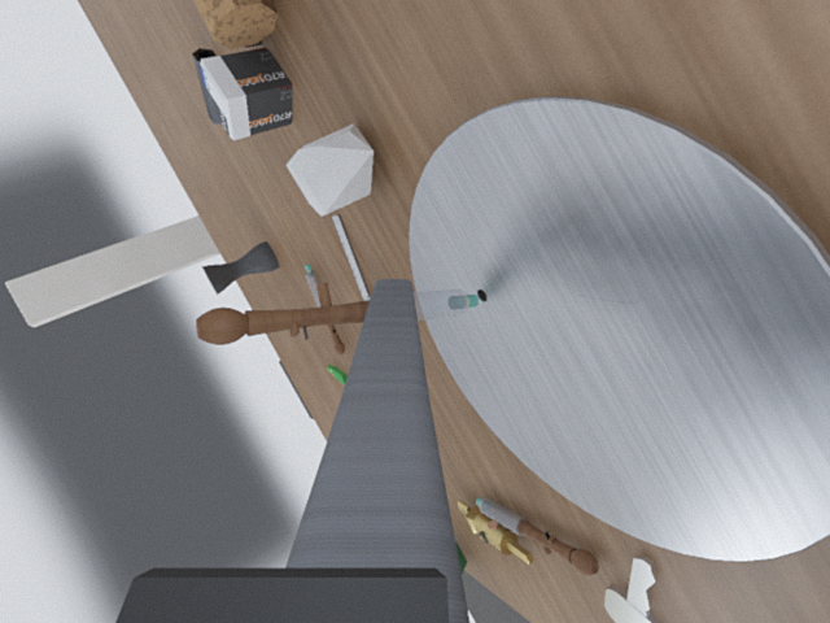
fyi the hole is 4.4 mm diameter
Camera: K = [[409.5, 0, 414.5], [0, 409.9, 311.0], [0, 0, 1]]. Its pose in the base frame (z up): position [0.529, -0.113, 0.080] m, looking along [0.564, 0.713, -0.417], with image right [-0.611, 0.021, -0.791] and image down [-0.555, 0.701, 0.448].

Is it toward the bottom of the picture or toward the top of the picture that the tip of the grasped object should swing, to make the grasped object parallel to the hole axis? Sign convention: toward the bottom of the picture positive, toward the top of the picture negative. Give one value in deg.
-19
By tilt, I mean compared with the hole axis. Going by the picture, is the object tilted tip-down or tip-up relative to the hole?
tip-down
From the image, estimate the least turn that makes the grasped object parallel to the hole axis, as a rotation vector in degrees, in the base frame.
[-19, -10, 0]
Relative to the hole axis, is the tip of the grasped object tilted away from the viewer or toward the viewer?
Away
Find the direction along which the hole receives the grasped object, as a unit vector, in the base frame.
[0.00, 0.00, -1.00]
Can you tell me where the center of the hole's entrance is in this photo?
(482, 295)
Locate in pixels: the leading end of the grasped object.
(474, 300)
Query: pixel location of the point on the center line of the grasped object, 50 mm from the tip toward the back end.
(323, 315)
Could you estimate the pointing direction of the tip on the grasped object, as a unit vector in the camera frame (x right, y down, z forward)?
[0.84, -0.09, 0.53]
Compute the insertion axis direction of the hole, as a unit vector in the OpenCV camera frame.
[0.79, -0.45, 0.42]
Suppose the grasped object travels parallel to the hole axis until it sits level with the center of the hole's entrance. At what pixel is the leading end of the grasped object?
(480, 296)
